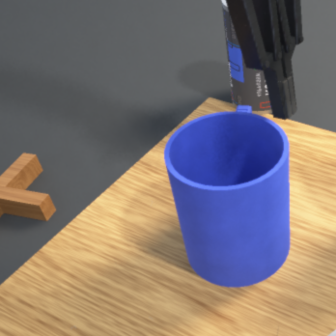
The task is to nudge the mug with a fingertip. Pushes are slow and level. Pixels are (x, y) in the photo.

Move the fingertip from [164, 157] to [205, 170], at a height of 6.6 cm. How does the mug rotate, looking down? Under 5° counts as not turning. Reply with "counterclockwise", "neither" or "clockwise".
neither
